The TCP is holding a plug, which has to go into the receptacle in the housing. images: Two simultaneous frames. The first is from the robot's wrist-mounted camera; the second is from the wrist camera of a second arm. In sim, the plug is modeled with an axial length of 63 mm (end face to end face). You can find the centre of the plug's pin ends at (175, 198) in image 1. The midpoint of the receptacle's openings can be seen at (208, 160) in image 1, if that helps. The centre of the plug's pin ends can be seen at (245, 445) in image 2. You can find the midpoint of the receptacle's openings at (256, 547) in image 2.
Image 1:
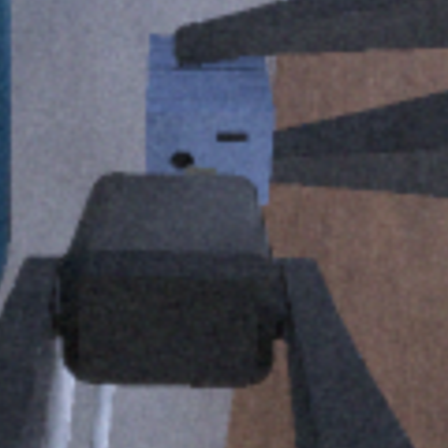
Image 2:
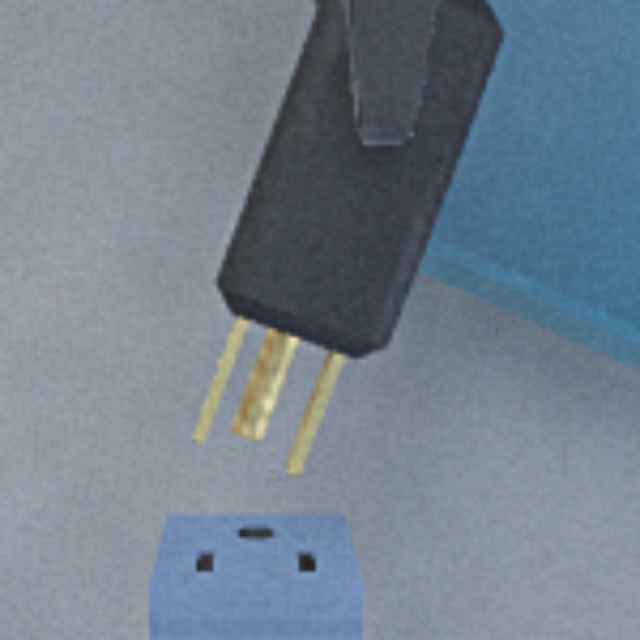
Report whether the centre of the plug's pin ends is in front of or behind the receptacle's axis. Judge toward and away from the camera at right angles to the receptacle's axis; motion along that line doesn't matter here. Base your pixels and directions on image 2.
behind

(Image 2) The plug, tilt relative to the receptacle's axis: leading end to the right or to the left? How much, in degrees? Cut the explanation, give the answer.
20° left

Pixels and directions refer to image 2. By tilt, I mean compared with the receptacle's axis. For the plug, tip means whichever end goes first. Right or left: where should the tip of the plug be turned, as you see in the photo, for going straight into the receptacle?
right

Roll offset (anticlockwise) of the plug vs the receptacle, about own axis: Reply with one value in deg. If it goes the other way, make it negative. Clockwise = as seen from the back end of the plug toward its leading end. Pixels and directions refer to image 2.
0
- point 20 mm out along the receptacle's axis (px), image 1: (211, 217)
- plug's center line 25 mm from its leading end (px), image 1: (173, 239)
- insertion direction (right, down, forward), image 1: [-0.01, -0.42, 0.91]
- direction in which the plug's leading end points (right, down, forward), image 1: [0.01, -0.08, 1.00]
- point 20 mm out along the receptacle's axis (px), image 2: (256, 397)
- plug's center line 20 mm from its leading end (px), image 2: (298, 305)
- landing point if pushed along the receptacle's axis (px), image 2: (245, 529)
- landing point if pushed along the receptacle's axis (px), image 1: (175, 165)

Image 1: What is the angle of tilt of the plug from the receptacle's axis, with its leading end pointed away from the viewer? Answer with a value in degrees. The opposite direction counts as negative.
20

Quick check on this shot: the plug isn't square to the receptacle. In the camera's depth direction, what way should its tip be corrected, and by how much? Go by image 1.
Toward the camera, 20°
